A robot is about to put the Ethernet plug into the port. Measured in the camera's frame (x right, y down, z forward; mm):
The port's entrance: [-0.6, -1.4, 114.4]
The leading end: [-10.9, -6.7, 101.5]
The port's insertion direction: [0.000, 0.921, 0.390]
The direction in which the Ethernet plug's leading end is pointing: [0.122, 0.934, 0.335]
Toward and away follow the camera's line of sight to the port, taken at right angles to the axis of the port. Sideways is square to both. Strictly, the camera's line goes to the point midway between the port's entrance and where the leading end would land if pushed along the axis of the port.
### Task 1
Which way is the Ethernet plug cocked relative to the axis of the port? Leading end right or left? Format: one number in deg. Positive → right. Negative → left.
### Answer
7

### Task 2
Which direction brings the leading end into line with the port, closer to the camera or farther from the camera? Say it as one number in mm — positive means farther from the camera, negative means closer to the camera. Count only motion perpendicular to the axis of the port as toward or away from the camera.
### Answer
9

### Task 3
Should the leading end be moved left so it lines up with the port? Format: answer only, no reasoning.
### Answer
no

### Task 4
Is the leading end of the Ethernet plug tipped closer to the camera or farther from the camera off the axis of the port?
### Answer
closer
